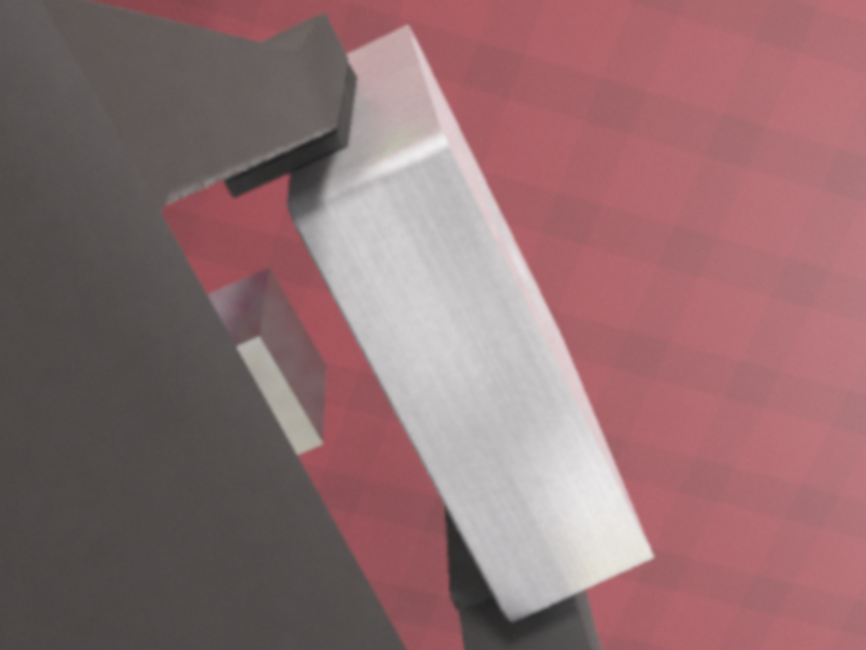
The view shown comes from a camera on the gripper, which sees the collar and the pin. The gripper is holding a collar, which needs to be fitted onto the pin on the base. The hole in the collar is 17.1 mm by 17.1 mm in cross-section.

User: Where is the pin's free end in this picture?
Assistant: (295, 352)
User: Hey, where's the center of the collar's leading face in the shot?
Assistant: (391, 314)
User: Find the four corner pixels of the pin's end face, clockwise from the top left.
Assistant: (269, 266), (326, 365), (323, 443), (259, 336)
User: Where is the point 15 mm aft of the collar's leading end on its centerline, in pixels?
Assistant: (507, 259)
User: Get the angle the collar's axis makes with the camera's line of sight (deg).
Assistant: 82°
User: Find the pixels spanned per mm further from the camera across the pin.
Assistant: 2.4
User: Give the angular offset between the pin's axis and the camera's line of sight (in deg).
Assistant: 73°
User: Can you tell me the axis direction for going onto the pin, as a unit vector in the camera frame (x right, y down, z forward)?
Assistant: [-0.90, 0.42, 0.11]
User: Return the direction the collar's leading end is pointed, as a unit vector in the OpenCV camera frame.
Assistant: [-0.90, 0.43, 0.04]
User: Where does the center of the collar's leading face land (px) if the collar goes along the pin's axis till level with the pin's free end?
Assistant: (295, 356)
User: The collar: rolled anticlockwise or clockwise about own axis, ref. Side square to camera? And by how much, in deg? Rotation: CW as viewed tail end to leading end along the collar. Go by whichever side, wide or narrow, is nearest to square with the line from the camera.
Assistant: Anticlockwise, 24°
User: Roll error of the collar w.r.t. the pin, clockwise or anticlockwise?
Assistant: Clockwise
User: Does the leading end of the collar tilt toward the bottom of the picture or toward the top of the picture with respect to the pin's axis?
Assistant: Down
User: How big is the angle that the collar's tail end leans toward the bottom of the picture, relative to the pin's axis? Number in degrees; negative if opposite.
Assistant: -2
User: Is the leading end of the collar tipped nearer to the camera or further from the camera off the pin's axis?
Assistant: Nearer
